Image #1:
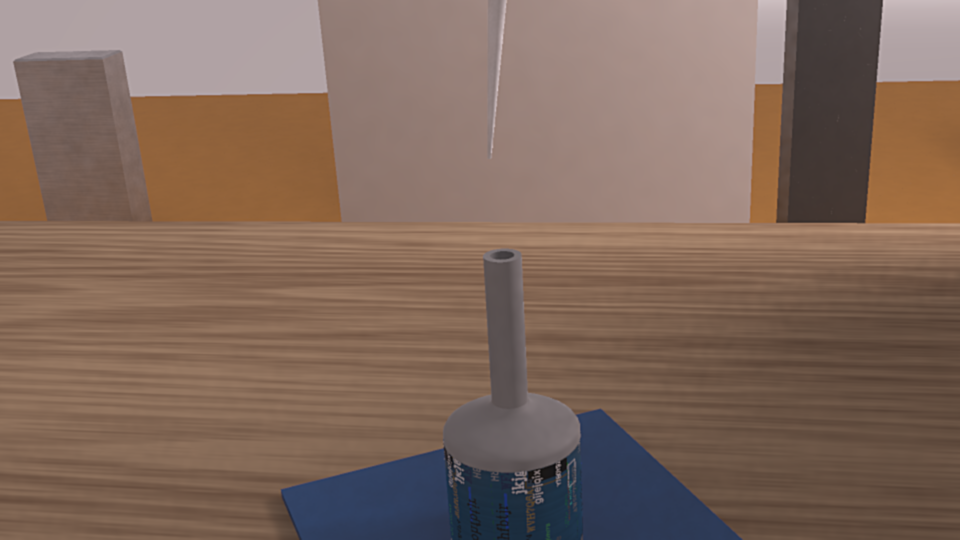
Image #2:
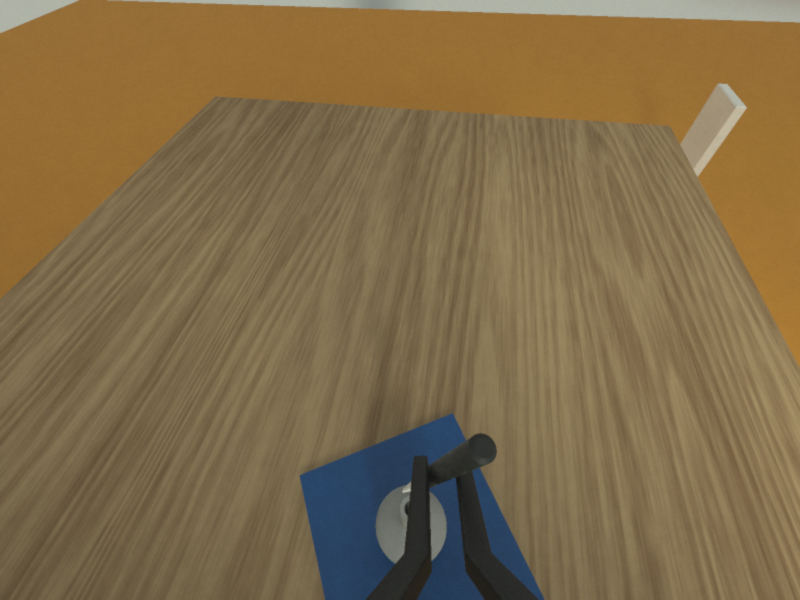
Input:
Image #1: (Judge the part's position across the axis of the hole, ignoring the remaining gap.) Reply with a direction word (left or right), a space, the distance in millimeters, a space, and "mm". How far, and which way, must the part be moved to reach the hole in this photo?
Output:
right 2.6 mm
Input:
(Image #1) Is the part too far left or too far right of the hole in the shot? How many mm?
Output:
Left, 2.6 mm
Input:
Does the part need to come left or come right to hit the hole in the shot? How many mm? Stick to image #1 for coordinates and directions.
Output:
Right, 2.6 mm
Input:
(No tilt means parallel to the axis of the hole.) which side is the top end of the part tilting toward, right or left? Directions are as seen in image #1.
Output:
right
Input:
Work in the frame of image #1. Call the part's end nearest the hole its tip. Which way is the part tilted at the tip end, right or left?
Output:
Left
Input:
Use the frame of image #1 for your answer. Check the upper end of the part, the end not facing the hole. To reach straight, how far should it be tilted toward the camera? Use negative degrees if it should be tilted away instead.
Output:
9°
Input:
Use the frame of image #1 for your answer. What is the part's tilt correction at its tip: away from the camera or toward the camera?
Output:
The tip needs 9° away from the camera.
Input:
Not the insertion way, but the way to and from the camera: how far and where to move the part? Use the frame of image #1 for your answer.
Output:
4.2 mm farther from the camera
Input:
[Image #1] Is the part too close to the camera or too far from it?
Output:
Too close
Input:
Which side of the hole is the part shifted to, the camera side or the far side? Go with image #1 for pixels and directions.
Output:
The camera side, 4.2 mm.
